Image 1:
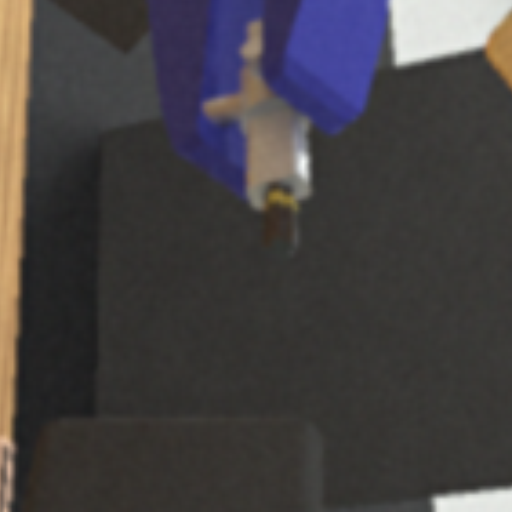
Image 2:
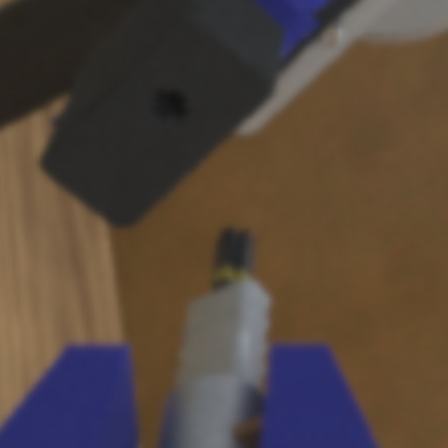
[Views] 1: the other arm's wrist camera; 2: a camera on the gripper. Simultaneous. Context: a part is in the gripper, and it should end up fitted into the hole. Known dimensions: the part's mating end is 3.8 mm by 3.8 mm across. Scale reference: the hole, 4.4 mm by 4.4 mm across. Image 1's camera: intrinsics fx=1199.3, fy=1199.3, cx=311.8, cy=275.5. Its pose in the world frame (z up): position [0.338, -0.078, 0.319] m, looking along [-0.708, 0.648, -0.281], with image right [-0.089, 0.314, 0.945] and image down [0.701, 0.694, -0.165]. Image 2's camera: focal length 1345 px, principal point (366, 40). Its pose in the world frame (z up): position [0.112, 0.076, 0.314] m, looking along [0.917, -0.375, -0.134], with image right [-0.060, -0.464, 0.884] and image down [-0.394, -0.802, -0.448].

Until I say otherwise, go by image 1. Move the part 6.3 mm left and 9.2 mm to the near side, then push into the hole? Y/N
No. That move goes the wrong way. Swing the part's rear end 3° right and 5° to the far side, pivoting on its leading end. Turn it 17° counterclockwise, as seen from its rear end. Shift the part 6.3 mm left and 9.2 mm to the far side. Then push it straight in.

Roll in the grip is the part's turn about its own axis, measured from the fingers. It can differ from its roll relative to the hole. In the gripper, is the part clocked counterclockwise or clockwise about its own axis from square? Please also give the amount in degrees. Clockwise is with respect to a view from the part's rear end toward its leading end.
Hard to tell from this view: somewhere between 2° counterclockwise and 33° counterclockwise. A closer look or another angle would help.

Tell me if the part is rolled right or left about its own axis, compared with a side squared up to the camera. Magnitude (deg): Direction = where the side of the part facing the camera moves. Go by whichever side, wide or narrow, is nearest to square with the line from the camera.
Unclear from this view: somewhere between 48° left and 8° left. A closer look or another angle would help.
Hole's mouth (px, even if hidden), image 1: (215, 464)
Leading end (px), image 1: (280, 248)
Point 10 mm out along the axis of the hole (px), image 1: (220, 397)
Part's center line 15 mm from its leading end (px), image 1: (277, 165)
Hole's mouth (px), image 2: (168, 106)
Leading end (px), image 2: (236, 239)
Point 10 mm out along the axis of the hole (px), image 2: (154, 148)
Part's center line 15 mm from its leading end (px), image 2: (223, 343)
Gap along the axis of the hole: 26.5 mm
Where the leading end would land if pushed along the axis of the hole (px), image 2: (260, 115)
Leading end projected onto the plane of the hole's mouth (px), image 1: (276, 413)
